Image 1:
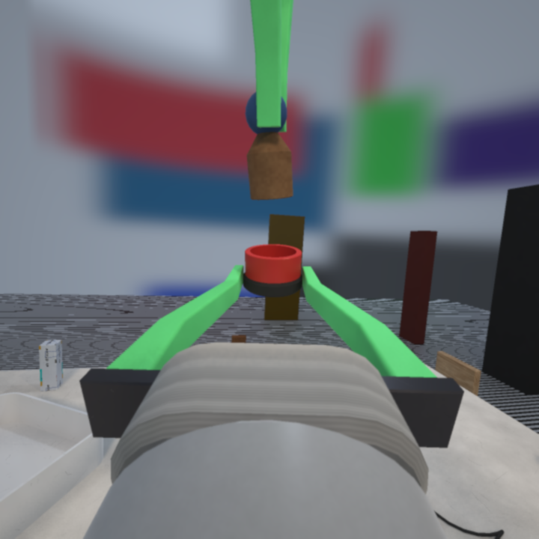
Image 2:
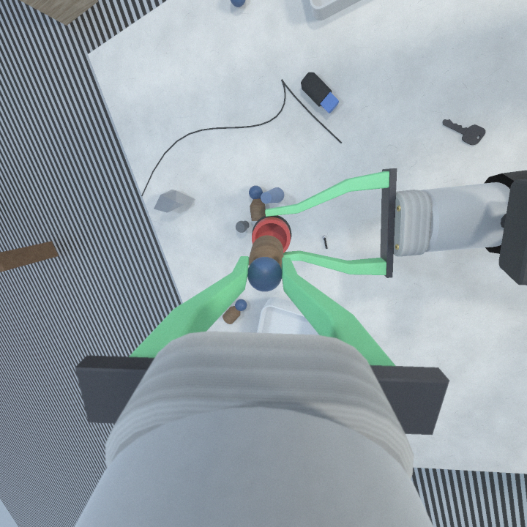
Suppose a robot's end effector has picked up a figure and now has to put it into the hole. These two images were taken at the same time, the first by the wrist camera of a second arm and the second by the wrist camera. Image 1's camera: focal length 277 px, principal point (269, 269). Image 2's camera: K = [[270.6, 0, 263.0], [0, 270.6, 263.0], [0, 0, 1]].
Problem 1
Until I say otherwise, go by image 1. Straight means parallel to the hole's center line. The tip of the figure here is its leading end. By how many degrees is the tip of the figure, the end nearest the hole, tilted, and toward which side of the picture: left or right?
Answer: 5.1° to the right

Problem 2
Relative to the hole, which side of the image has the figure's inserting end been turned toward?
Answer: Right

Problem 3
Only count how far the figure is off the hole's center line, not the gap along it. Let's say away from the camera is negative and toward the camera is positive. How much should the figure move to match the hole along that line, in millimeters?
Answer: +1.9 mm

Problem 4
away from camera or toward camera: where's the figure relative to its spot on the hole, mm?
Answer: away from camera, 1.9 mm

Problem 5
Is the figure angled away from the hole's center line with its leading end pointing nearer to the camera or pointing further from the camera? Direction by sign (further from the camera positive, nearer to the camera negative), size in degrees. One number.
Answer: 0.2
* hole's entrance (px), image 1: (273, 250)
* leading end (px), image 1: (271, 197)
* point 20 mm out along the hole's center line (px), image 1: (273, 219)
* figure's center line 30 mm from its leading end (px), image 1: (268, 143)
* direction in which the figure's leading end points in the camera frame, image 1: [0.07, 0.94, 0.33]
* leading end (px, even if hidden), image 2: (267, 250)
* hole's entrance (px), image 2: (271, 239)
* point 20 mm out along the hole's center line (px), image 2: (270, 244)
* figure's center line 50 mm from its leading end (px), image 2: (264, 277)
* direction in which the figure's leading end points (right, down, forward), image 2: [0.05, -0.39, 0.92]
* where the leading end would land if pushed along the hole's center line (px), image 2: (269, 240)
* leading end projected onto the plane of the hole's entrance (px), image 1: (270, 250)
